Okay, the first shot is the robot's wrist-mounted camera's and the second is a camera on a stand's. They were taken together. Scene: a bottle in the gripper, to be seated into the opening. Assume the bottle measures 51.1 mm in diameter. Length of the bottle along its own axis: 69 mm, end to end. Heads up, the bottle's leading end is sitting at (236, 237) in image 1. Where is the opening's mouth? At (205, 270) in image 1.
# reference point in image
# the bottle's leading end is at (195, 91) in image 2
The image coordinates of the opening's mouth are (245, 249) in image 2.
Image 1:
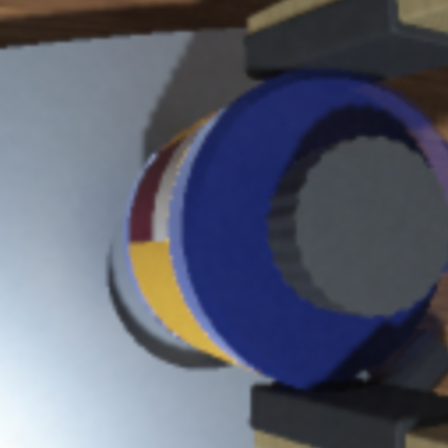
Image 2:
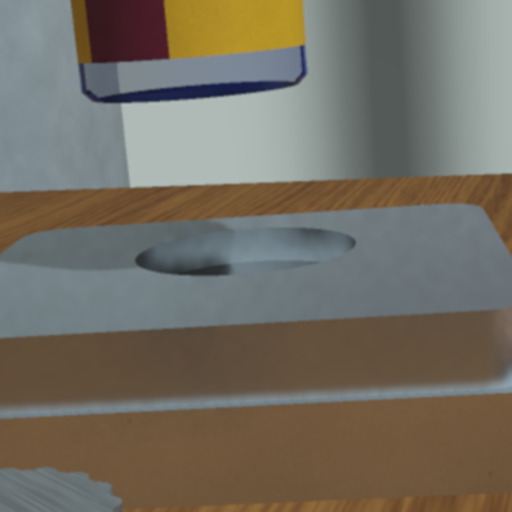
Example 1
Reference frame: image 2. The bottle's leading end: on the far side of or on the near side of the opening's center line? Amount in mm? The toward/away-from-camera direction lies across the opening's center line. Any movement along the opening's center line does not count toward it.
1.0 mm to the near side
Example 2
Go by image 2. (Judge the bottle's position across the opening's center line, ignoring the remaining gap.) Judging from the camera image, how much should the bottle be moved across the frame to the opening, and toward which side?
8.2 mm toward the right
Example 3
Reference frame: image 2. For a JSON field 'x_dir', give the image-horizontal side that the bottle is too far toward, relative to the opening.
left
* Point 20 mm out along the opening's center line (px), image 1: (227, 271)
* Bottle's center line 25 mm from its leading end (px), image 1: (274, 234)
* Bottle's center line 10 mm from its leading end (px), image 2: (191, 46)
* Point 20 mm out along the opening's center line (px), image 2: (238, 164)
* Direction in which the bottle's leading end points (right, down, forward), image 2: [0.08, 0.96, 0.25]
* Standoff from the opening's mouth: 37.5 mm
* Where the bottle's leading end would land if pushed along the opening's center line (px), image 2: (210, 253)
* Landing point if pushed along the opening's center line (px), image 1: (194, 240)
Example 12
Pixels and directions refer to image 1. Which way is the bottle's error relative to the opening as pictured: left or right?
Left
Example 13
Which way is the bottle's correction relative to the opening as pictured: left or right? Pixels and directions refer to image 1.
Right
